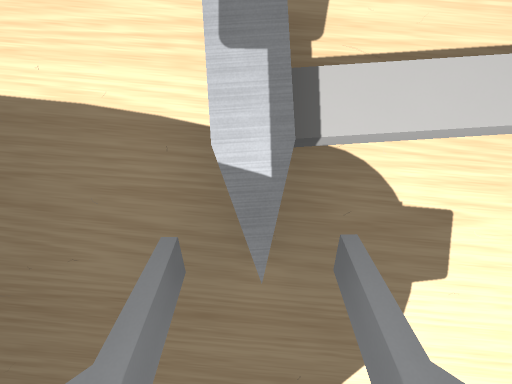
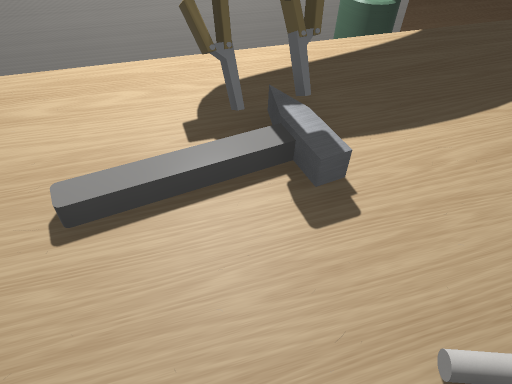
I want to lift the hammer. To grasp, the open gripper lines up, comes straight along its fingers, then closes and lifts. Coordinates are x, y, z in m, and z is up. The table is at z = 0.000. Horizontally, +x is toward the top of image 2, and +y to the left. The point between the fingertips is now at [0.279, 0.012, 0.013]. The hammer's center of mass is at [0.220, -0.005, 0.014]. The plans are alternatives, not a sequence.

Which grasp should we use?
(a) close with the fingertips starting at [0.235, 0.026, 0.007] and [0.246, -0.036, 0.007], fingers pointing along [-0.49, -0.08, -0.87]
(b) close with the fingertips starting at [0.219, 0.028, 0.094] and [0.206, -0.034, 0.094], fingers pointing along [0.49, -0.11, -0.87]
(a)

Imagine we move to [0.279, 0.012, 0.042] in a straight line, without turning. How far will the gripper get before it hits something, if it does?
All the way

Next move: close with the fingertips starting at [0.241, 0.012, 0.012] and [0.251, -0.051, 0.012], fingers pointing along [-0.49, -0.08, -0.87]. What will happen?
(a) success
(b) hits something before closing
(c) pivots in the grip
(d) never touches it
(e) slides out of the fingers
a

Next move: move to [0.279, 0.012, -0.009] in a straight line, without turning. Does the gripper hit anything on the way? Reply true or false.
true
